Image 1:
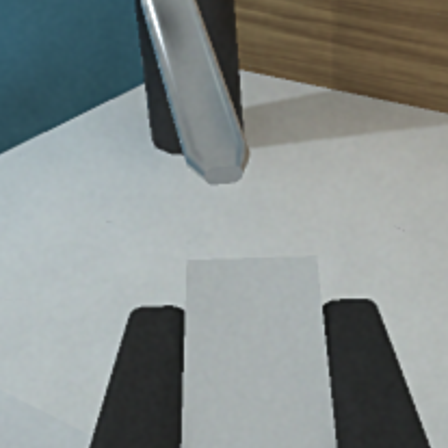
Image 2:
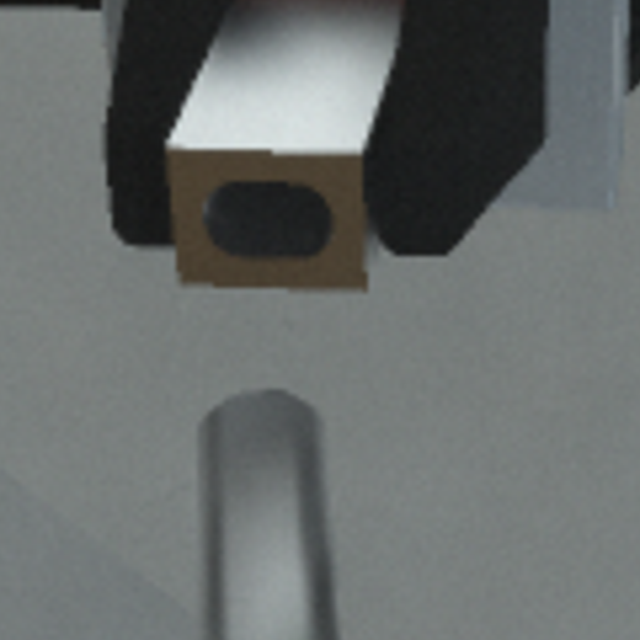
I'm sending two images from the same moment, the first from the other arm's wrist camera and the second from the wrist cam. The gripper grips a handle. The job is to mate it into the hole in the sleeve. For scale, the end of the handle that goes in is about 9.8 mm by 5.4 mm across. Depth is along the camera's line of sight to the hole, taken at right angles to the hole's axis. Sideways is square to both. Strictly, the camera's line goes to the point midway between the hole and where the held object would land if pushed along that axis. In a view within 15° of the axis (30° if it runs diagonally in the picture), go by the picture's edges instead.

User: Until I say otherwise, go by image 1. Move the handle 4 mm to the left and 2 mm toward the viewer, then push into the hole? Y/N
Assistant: No. That move goes the wrong way. Tilt the handle's back end 11° to the right, pivoting on its leading end. Twist it 4° clockwise, as seen from its back end. Move the handle 4 mm to the right and 2 mm toward the viewer. Then push it straight in.
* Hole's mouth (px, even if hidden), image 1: (253, 292)
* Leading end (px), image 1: (223, 175)
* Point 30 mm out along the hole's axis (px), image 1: (248, 153)
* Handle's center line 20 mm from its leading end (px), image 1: (199, 100)
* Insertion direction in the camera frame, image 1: [0.07, 0.69, -0.72]
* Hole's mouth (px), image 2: (268, 220)
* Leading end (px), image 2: (259, 411)
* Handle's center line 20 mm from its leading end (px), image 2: (265, 545)
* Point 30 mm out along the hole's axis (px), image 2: (203, 396)
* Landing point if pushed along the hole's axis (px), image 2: (314, 248)
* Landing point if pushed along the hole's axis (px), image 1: (224, 305)

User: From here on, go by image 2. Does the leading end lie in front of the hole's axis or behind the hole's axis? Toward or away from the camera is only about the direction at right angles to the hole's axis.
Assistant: Behind
